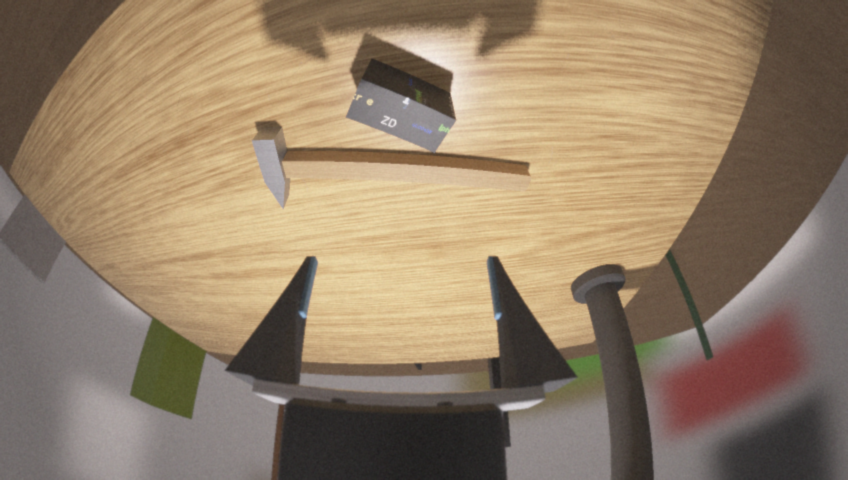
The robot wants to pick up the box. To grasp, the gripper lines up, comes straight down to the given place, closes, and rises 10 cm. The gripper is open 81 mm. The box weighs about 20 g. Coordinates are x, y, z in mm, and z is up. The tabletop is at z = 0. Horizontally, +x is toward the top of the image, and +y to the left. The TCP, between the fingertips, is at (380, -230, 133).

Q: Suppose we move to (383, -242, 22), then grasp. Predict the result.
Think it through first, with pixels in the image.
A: Open fingertips: (368, 130) and (480, 129)
Their height above the table: 22 mm
Way in: clear.
The fingers overlap it by 22 mm from their tips.
They meet a corner or a slope.
That's too steep for friction to hold.
Answer: It slips out as the fingers close.

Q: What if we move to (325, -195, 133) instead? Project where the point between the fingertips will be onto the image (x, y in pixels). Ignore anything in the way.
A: (351, 309)

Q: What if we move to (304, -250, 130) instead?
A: (438, 320)

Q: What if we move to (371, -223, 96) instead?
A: (392, 214)

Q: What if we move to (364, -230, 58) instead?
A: (406, 180)
